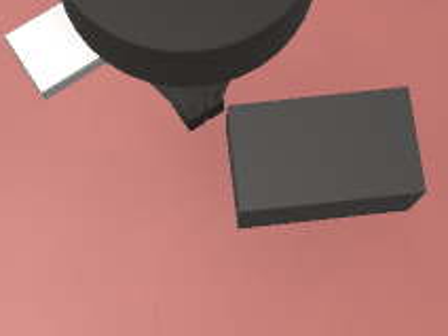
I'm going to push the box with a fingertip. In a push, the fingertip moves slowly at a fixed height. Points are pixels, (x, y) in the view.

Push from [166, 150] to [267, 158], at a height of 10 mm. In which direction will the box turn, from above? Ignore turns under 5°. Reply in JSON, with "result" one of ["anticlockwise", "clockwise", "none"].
{"result": "none"}
